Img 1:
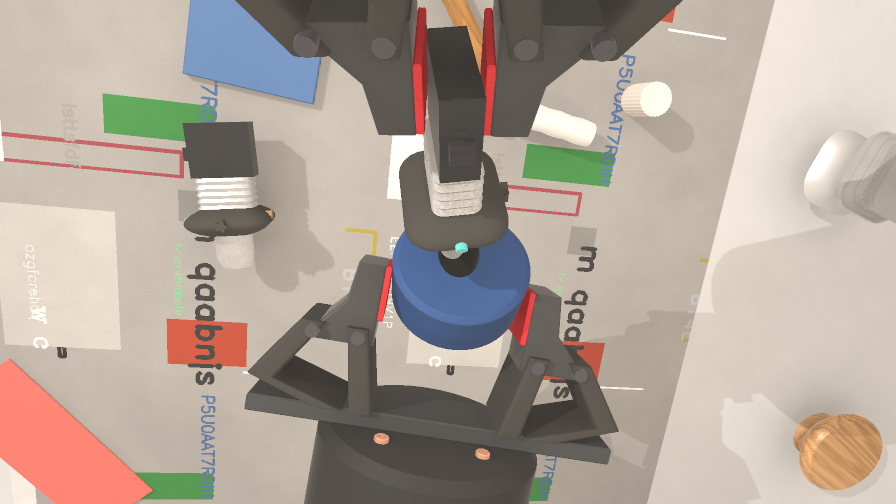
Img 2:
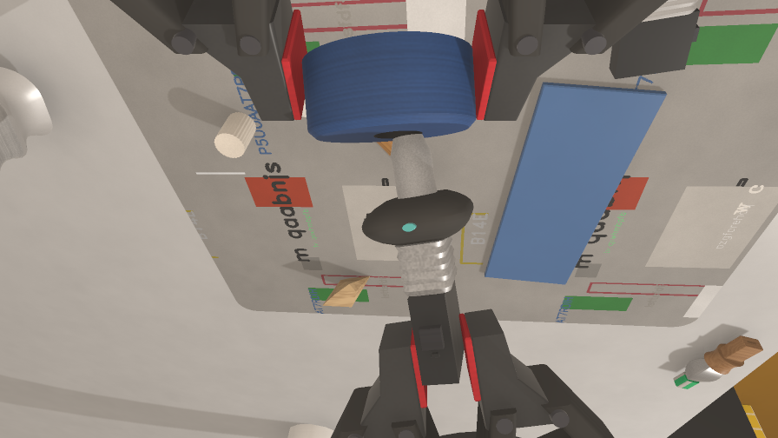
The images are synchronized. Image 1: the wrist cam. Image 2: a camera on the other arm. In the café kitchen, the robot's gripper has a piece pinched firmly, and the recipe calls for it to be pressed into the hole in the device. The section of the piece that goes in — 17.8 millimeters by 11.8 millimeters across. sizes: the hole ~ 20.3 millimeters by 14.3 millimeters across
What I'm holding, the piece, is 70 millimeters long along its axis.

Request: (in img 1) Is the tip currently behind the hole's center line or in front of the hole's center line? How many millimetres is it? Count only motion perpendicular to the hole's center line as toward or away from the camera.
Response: Behind, 2.6 mm

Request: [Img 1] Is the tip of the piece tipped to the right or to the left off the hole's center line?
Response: Right

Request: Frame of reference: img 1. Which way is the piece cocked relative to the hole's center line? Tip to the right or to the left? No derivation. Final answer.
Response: Right

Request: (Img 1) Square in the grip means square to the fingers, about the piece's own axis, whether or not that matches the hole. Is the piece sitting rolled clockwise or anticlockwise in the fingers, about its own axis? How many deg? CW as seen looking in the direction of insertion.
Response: Anticlockwise, 8°

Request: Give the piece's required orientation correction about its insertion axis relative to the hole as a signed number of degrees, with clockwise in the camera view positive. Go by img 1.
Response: 8°

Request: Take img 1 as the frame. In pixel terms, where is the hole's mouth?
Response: (458, 252)

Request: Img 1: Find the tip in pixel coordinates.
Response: (451, 243)

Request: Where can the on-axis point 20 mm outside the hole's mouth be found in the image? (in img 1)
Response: (466, 214)

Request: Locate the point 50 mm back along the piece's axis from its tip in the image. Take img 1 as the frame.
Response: (452, 128)

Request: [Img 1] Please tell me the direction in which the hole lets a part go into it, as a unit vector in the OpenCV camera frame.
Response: [-0.10, 0.58, 0.81]

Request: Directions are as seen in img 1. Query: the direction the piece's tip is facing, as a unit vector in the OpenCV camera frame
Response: [0.00, 0.58, 0.81]

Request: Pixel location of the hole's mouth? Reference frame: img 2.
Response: (398, 134)

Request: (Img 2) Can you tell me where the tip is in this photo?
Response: (407, 137)

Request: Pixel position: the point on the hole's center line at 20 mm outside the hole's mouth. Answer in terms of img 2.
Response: (402, 203)

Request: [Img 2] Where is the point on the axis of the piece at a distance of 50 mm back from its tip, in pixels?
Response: (435, 299)

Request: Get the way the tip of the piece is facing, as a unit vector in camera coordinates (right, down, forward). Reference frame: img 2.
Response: [-0.17, -0.98, -0.08]

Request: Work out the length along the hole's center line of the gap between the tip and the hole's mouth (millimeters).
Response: 0.5 mm

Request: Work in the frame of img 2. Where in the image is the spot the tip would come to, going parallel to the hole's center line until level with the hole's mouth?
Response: (407, 135)

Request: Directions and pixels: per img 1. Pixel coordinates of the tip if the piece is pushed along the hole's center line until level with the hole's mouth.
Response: (450, 244)
